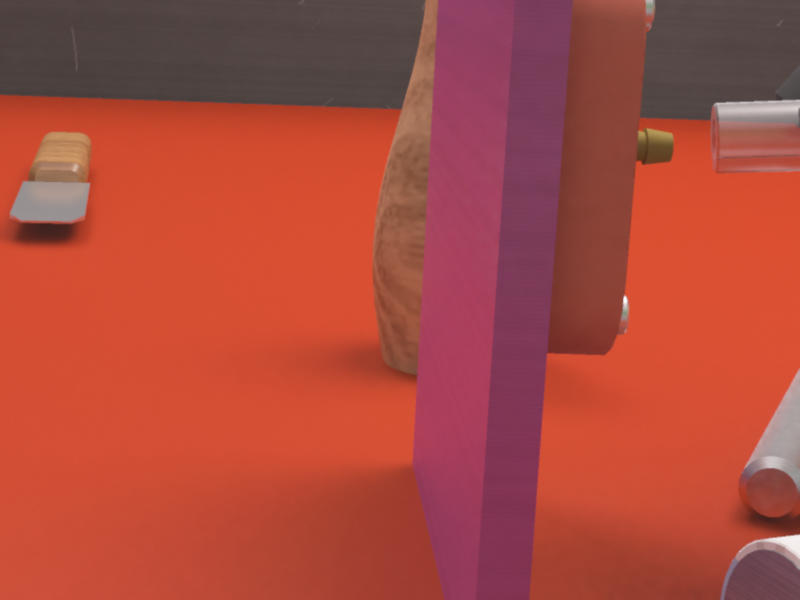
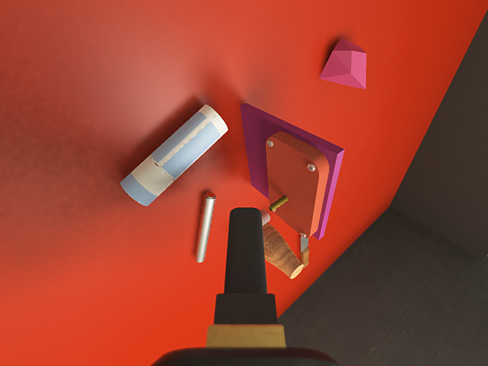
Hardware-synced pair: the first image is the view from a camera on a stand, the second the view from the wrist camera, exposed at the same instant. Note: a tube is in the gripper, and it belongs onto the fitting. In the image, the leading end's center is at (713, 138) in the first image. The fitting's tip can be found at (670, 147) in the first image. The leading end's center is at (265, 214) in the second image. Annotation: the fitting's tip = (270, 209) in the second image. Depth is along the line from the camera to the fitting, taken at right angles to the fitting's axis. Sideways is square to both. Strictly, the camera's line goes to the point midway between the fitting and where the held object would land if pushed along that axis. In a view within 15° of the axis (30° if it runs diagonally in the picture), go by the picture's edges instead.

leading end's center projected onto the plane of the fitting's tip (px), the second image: (271, 210)

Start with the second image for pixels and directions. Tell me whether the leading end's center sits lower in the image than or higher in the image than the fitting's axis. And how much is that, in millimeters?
lower, 1.3 mm

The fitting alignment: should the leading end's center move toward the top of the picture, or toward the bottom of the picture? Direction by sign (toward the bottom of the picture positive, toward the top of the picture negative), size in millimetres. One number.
-1.3
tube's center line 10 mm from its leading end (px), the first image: (790, 135)
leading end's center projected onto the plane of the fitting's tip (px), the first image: (671, 136)
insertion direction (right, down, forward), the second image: [0.79, -0.50, 0.36]

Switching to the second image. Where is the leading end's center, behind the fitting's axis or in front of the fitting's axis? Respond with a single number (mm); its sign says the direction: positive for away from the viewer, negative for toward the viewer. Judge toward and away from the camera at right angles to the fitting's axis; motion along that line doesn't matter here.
-0.7
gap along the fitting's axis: 5.8 mm

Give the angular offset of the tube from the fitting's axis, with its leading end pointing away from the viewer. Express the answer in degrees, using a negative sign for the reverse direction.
10

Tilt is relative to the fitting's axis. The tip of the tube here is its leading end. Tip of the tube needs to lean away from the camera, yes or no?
No

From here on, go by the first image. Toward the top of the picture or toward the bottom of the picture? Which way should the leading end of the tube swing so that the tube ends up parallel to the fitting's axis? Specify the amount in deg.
up, 4 degrees
